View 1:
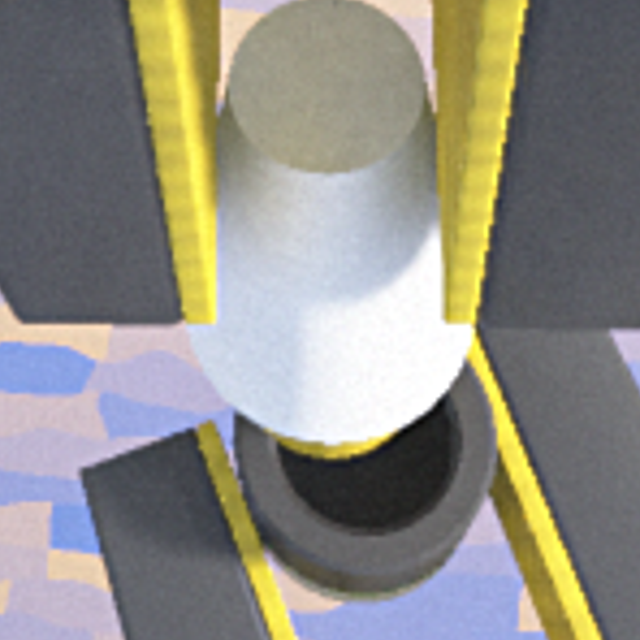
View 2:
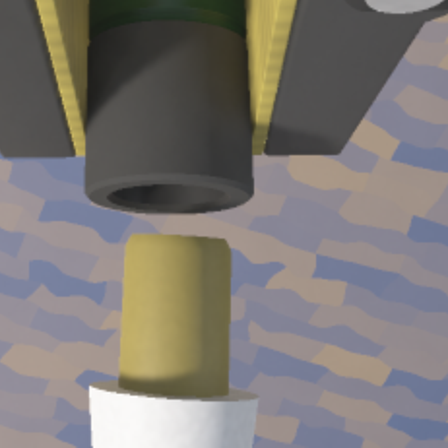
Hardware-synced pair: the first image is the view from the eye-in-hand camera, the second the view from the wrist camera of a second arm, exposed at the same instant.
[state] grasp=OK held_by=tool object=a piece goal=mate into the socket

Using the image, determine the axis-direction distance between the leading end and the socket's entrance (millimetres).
2.6
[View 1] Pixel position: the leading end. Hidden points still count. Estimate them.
(328, 378)
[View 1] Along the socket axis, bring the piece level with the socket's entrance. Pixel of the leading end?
(328, 385)
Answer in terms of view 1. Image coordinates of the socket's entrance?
(364, 436)
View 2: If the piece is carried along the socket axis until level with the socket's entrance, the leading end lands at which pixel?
(178, 206)
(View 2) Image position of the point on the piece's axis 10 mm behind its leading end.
(174, 359)
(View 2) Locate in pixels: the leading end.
(178, 236)
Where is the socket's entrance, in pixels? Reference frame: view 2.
(168, 198)
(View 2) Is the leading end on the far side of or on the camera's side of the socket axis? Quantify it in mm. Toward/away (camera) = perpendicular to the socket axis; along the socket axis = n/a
3.2 mm to the far side
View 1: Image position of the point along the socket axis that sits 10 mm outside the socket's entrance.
(368, 409)
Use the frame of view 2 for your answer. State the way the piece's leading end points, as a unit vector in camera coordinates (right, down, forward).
[0.06, -0.96, 0.27]
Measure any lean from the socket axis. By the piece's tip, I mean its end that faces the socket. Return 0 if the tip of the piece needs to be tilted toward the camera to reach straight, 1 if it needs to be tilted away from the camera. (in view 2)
1
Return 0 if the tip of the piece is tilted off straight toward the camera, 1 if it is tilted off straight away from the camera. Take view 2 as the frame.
0
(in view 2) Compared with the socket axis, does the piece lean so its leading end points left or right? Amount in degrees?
3 deg right
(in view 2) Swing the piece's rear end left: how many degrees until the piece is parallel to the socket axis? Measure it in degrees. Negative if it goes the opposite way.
-3
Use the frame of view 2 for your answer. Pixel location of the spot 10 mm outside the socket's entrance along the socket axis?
(170, 322)
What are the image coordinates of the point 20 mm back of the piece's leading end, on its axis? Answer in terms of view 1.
(327, 244)
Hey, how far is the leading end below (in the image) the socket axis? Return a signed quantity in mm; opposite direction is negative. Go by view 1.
-2.8
